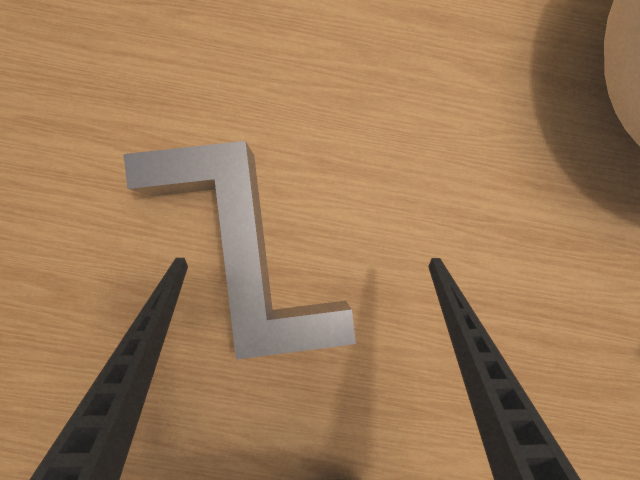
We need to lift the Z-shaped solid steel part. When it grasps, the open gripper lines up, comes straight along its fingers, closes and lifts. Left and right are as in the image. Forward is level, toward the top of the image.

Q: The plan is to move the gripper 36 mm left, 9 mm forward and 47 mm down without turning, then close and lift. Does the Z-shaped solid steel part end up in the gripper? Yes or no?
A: Yes

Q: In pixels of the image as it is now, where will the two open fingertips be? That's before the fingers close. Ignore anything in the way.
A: [155, 242] and [338, 242]

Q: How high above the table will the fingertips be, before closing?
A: 14 mm

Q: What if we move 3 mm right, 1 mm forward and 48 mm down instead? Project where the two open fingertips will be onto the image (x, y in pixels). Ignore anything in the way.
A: [223, 256] and [404, 256]

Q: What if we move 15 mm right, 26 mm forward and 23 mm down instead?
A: [233, 207] and [440, 209]
